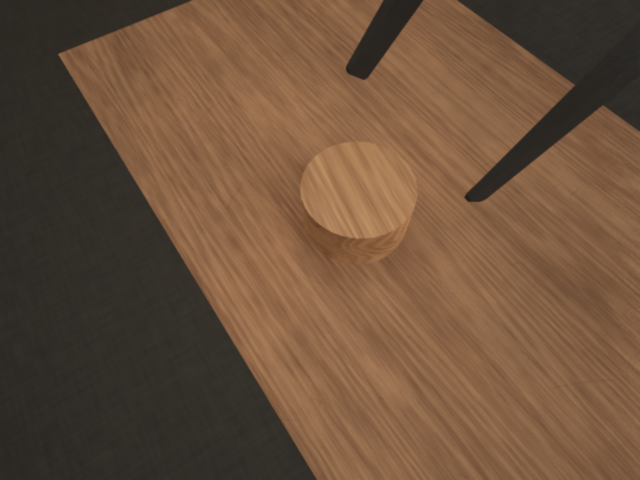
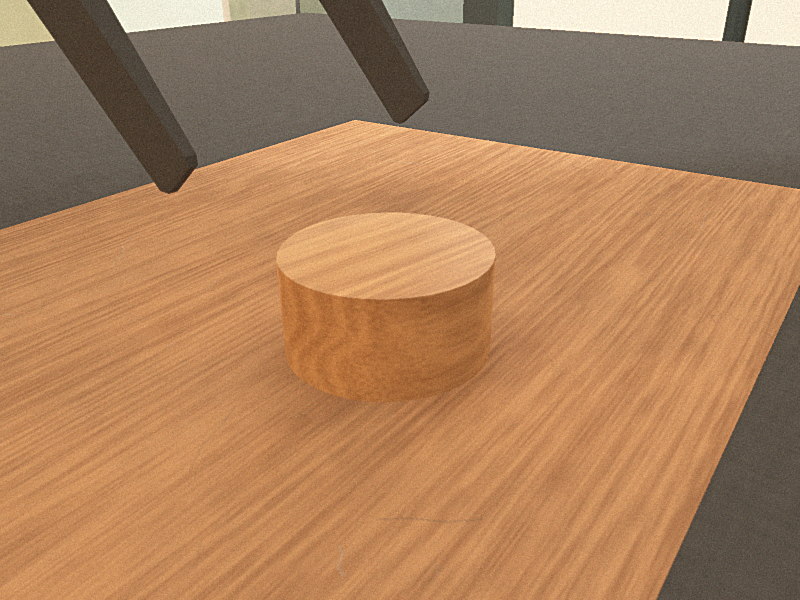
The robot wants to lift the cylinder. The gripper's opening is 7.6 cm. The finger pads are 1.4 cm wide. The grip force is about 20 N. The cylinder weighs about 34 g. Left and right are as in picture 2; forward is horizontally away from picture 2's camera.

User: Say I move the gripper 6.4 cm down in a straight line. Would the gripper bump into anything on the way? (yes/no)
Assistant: yes
